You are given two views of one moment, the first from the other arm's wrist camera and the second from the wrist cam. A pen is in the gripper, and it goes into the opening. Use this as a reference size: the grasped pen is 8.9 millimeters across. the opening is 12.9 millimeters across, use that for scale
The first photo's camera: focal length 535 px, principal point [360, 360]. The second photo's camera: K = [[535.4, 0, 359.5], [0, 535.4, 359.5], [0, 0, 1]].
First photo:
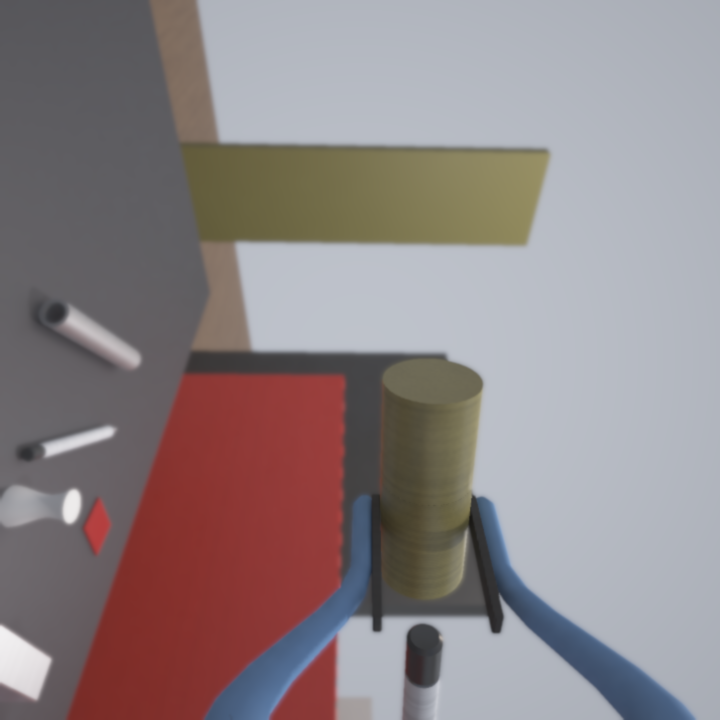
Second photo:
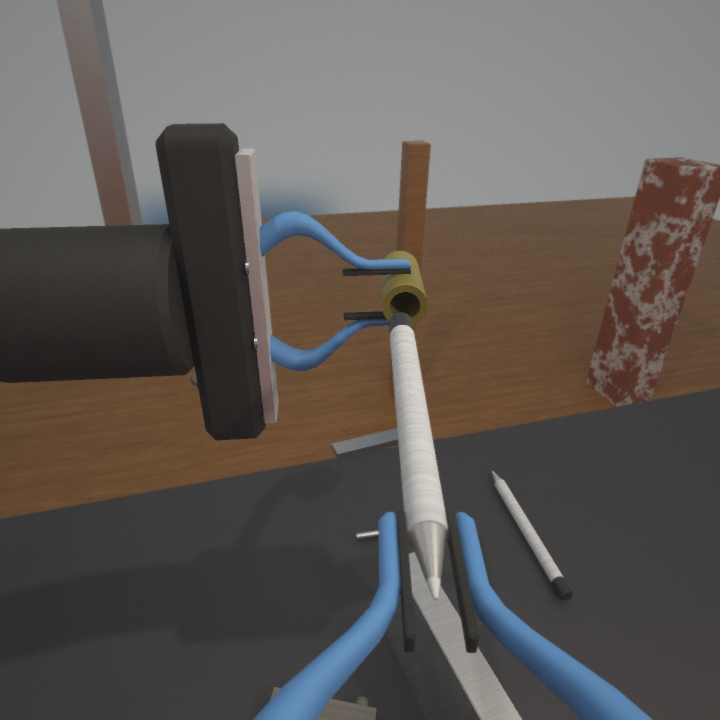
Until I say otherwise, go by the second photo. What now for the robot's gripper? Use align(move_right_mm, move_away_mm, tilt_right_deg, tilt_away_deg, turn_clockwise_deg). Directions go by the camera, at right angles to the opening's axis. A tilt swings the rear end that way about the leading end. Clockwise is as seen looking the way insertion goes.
align(2.7, 2.2, 0, 0, 0)
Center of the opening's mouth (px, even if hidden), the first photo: [420, 565]
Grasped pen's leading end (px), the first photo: [424, 636]
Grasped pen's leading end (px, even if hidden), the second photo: [400, 321]
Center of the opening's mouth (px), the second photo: [405, 306]
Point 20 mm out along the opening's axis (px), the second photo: [408, 326]
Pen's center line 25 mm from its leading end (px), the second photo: [404, 352]
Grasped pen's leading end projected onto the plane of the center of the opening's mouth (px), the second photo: [397, 302]
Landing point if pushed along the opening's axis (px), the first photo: [429, 575]
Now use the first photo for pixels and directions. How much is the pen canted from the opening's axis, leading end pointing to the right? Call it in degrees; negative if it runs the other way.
0.0
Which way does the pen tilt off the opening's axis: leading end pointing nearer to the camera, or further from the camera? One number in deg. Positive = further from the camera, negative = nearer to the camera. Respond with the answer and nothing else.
0.0
